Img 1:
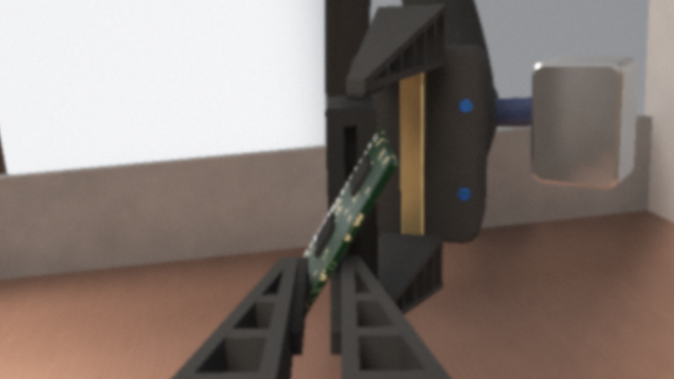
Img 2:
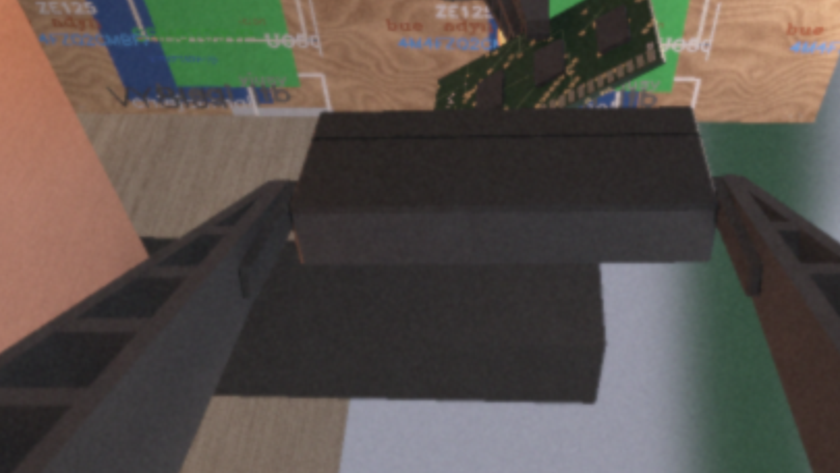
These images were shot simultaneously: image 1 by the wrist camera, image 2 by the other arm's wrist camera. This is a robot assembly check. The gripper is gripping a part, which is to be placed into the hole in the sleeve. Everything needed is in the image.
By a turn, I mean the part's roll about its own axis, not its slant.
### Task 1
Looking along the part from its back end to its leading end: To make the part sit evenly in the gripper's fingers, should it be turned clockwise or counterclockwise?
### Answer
counterclockwise
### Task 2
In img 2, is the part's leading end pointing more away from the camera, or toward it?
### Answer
toward
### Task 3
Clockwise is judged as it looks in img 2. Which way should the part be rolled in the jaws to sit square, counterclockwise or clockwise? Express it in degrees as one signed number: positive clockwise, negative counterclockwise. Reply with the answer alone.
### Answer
31.2
